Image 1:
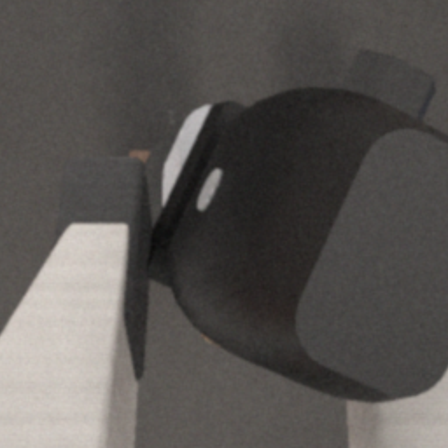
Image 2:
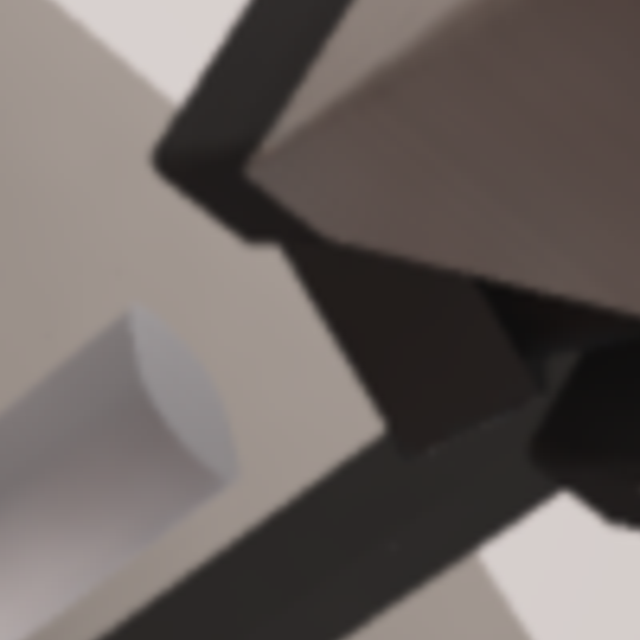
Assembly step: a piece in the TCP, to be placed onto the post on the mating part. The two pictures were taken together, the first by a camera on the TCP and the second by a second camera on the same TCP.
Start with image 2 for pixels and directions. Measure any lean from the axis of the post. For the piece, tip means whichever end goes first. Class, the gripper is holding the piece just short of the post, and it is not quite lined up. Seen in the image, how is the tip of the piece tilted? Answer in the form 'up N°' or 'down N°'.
up 10°
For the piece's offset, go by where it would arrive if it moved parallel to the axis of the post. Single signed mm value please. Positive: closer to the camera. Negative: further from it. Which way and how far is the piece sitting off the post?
5.5
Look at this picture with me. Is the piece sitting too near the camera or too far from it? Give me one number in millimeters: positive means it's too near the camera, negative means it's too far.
+5.5 mm
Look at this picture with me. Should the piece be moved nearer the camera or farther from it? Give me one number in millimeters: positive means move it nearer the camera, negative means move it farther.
-5.5 mm
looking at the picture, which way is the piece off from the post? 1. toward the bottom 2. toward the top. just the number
1
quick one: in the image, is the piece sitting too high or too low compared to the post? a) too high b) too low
b
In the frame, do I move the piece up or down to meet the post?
up
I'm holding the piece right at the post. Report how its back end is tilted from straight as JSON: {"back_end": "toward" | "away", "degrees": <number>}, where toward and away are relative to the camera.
{"back_end": "toward", "degrees": 3}
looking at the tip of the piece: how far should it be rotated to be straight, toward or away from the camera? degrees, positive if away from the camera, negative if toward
-3°
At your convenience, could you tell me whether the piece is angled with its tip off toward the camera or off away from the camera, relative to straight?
Away
